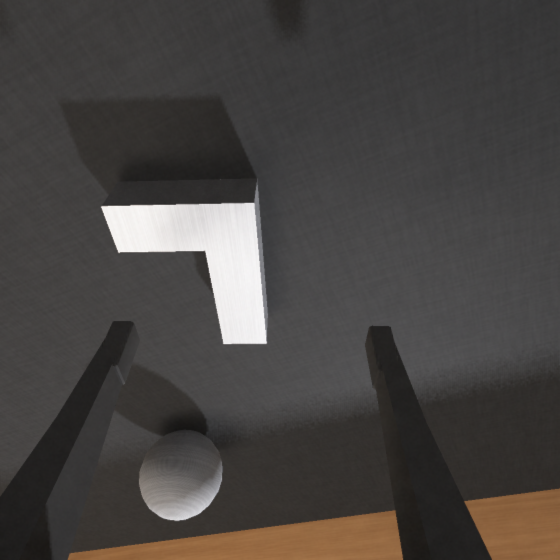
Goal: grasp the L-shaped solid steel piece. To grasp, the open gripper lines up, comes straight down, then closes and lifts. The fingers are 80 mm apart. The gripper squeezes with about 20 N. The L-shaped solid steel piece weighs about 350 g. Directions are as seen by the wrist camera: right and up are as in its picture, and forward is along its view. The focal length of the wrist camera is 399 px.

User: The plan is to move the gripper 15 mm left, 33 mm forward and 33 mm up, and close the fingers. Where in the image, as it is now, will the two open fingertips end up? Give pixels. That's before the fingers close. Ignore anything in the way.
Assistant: (131, 244) and (316, 247)

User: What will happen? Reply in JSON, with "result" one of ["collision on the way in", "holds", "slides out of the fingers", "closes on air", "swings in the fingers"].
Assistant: {"result": "holds"}

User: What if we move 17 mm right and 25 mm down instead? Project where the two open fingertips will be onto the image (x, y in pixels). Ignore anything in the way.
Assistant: (184, 402) and (413, 406)

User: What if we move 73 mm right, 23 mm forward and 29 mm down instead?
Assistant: (337, 395) and (534, 399)

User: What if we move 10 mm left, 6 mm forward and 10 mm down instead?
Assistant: (116, 356) and (336, 360)
